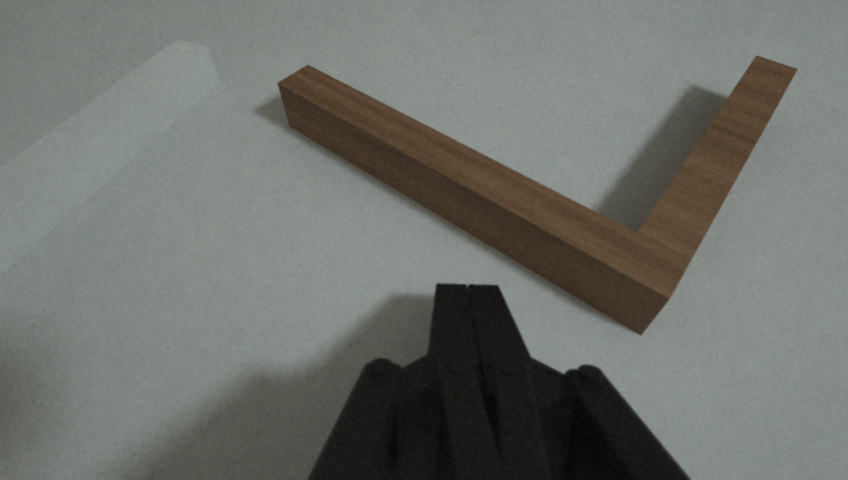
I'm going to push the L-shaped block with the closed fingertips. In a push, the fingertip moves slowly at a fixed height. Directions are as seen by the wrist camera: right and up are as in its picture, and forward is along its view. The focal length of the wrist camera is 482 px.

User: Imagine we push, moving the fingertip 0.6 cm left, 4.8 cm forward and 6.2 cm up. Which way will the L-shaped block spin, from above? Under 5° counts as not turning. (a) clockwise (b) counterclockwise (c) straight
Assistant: a

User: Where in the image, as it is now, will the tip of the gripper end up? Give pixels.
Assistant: (439, 146)

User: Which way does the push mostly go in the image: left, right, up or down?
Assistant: up

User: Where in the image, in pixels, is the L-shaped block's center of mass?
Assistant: (568, 171)
